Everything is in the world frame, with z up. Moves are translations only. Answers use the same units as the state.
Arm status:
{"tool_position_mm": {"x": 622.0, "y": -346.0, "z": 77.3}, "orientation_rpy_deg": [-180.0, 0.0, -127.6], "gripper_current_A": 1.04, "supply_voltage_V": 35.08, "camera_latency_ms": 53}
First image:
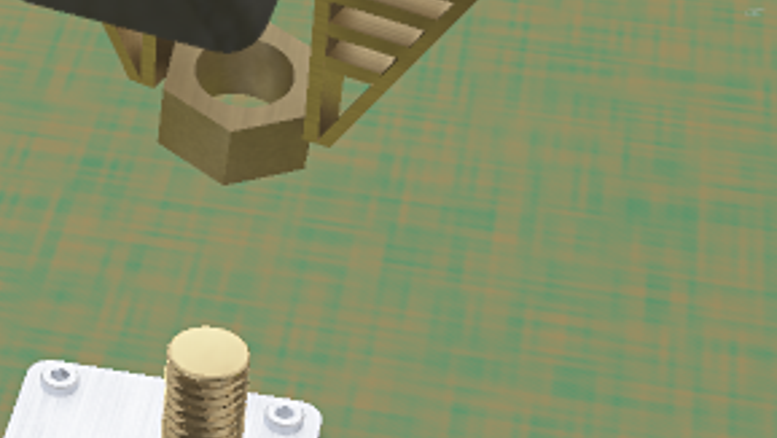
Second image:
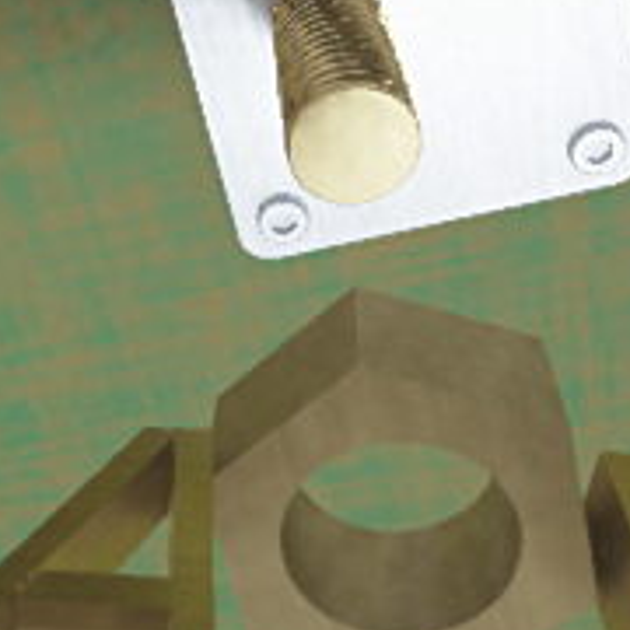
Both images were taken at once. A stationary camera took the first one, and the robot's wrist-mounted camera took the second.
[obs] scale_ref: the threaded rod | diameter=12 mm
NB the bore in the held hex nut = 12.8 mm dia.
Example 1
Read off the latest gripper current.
1.04 A
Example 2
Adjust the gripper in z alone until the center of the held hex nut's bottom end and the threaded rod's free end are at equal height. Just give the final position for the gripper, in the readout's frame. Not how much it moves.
{"x": 622.0, "y": -346.0, "z": 38.9}
